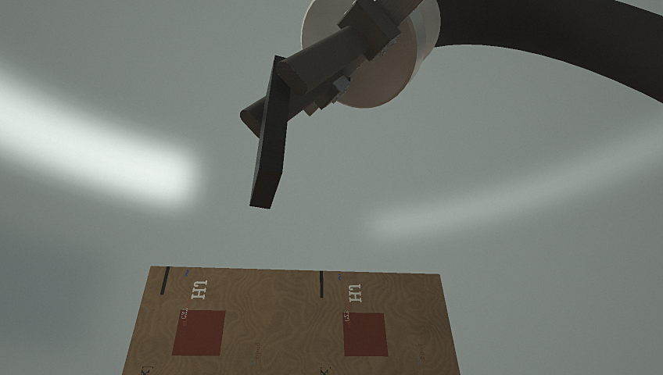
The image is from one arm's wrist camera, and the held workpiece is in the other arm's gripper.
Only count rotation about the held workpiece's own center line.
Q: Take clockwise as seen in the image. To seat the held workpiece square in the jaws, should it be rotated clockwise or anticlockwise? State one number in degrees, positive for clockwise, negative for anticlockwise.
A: 19.6

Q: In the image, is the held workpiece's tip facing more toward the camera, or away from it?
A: Toward

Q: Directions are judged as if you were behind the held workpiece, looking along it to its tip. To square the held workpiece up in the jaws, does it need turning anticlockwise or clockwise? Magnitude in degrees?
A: 19.6° anticlockwise

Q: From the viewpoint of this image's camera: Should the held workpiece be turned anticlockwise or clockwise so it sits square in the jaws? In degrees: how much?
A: 19.6° clockwise

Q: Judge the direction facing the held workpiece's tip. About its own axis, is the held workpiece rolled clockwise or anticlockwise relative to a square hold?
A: Anticlockwise
